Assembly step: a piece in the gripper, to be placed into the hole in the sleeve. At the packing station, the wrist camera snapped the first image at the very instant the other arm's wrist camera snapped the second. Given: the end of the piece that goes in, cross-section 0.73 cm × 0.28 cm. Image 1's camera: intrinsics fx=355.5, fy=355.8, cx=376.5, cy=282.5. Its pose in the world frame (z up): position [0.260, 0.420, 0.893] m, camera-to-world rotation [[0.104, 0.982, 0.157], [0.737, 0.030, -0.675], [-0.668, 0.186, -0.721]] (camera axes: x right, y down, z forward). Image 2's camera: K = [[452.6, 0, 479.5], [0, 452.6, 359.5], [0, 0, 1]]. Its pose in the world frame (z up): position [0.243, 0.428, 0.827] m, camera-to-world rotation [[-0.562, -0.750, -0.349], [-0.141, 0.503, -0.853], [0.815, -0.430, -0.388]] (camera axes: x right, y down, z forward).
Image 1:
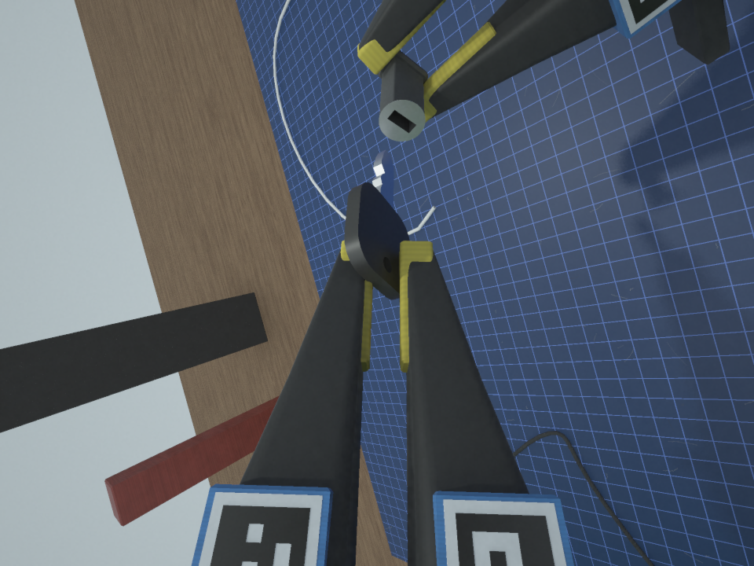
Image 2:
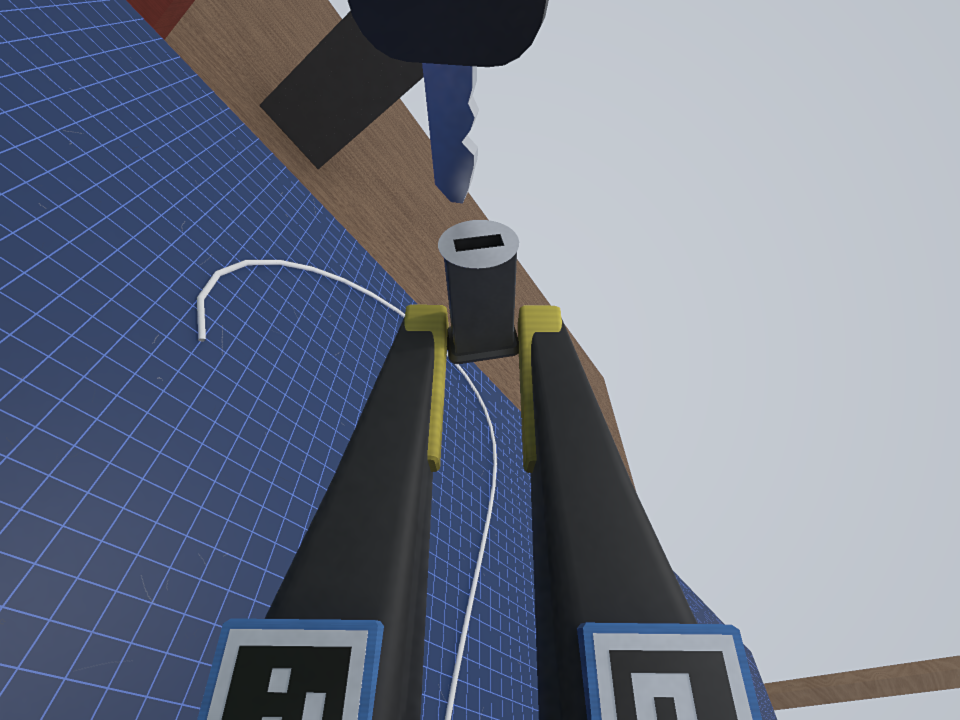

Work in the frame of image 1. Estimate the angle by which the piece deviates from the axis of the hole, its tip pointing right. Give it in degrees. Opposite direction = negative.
-1
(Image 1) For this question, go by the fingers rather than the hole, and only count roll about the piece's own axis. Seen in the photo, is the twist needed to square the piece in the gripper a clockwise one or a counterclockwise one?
It's a clockwise twist.
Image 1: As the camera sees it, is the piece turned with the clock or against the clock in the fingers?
against
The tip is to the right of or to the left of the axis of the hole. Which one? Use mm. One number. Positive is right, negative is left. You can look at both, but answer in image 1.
-5.0
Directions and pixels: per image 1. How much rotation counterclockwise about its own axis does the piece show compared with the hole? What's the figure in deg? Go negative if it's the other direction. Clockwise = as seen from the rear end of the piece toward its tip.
-23
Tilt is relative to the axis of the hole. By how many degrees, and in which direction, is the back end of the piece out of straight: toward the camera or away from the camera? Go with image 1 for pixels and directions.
2°, toward the camera
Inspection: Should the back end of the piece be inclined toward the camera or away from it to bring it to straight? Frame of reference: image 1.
The back end should be inclined 2° away from the camera.
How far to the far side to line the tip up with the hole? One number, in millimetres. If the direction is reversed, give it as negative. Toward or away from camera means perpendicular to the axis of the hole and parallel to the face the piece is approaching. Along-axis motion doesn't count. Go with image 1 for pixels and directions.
-9.8
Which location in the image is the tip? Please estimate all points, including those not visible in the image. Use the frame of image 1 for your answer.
(384, 154)
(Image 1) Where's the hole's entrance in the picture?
(402, 121)
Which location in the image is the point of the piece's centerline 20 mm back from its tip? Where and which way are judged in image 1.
(382, 201)
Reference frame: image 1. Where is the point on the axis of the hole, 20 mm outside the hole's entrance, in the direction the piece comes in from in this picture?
(401, 171)
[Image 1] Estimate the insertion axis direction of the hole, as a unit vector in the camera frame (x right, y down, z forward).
[0.05, -0.87, 0.50]
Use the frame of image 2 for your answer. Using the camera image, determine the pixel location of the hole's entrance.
(478, 242)
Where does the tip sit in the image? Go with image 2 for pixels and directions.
(458, 198)
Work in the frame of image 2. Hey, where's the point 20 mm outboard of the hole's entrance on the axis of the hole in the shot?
(474, 112)
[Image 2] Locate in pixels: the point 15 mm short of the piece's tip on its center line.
(453, 108)
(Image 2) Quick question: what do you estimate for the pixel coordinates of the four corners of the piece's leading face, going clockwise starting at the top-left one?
(454, 193), (466, 194), (462, 203), (450, 202)
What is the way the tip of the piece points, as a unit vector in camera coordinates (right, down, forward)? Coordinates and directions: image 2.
[0.02, 0.62, 0.78]
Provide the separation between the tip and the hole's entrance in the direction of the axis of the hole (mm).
2.0
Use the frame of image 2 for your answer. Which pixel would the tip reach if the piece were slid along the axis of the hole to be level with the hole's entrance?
(459, 208)
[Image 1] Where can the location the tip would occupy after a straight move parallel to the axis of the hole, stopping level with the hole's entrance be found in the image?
(384, 149)
